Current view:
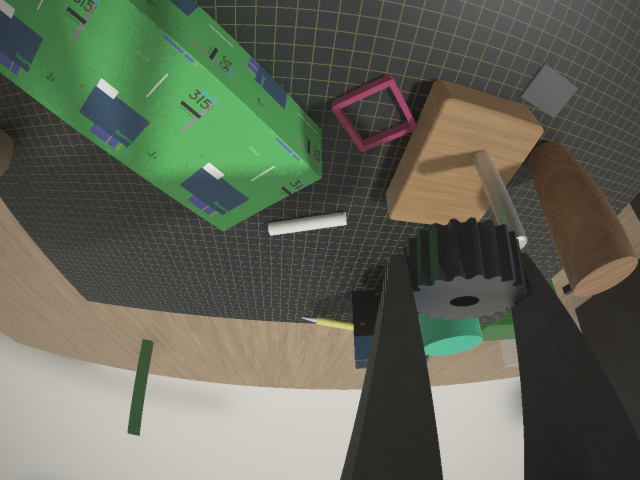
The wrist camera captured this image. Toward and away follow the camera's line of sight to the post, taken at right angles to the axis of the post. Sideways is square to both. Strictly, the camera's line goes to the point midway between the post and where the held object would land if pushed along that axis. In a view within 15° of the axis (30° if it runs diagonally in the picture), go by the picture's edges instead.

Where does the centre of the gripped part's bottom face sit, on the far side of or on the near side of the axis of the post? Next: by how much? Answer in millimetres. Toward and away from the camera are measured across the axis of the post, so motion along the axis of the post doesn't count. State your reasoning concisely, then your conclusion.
Leading end at x=460, y=250, post at x=517, y=245
Gap along the axis ≈ 6.3 mm
Pushed straight on, it lands at x=457, y=237
Its miss has a component of 28.1 px to the near side
Scale that way ≈ 1.22 px/mm
Offset = 28.1 / 1.22 = 23.0 mm
So: 23.0 mm to the near side
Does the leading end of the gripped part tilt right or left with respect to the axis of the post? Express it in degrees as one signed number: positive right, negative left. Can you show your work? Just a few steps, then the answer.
Leading end at x=460, y=250
20 mm back along its center line: x=464, y=300
If it were straight, that would be at x=472, y=297
The difference has a component of 8.5 px left
At about 2.74 px/mm, that's 8.5 / 2.74 = 3.1 mm
Its rear end leans asin(3.1 / 20) = 9° that way, so its leading end points right
So: 9
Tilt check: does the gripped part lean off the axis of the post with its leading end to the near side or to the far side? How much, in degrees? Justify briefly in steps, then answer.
Leading end at x=460, y=250
20 mm back along its center line: x=464, y=300
If it were straight, that would be at x=472, y=297
The difference has a component of 0.5 px to the far side
At about 1.1 px/mm, that's 0.5 / 1.1 = 0.5 mm
Its rear end leans asin(0.5 / 20) = 1° that way, so its leading end points to the near side
So: 1 degree to the near side
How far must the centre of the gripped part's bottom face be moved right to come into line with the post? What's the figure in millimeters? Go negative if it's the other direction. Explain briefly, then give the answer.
Leading end at x=460, y=250, post at x=517, y=245
Gap along the axis ≈ 6.3 mm
Pushed straight on, it lands at x=457, y=237
Its miss has a component of 54.6 px left
Scale that way ≈ 2.34 px/mm
Offset = 54.6 / 2.34 = 23.3 mm
So: 23.3
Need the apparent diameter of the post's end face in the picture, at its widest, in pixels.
18
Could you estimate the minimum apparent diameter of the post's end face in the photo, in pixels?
9
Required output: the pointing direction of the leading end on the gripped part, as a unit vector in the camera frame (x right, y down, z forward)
[0.12, -0.86, 0.49]
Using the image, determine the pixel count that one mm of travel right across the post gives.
2.2
